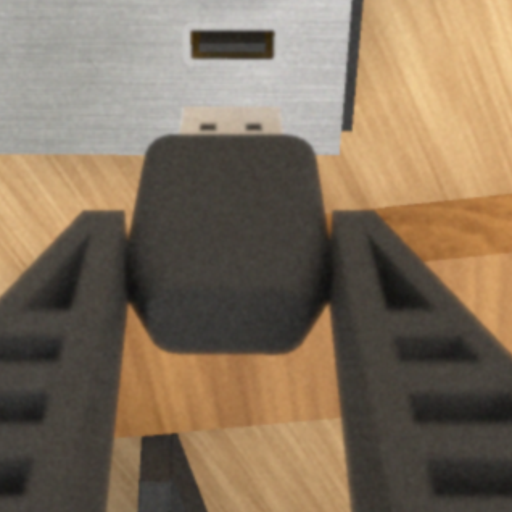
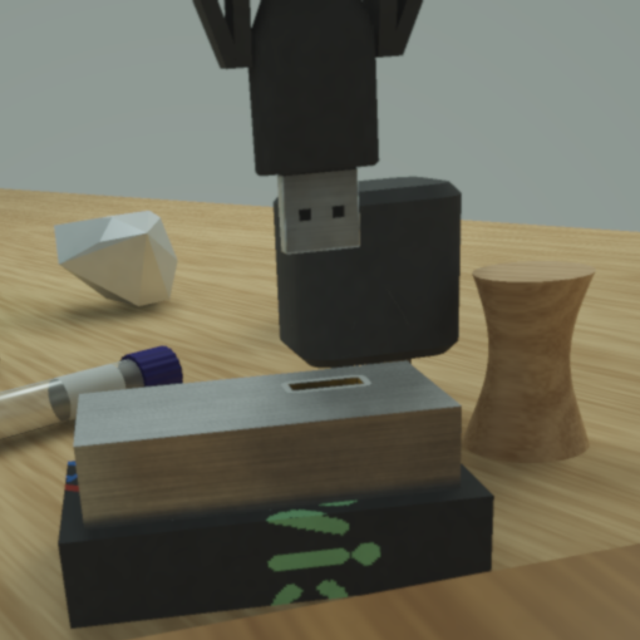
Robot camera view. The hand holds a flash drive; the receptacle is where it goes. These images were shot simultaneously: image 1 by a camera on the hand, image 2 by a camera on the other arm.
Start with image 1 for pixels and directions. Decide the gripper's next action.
Tilt the flash drive's rear end 4 deg away from the viewer, pivoting on its tip. Then guide it straight in.
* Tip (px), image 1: (231, 122)
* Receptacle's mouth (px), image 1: (232, 44)
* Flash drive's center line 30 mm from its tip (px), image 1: (228, 269)
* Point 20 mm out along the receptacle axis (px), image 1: (232, 113)
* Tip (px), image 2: (320, 249)
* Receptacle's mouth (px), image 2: (325, 384)
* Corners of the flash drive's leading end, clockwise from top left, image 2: (281, 252), (354, 245), (360, 246), (286, 254)
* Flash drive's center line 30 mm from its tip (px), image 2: (310, 45)
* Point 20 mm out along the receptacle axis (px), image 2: (321, 264)
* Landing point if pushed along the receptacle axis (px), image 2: (325, 384)
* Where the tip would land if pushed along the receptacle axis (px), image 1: (231, 44)
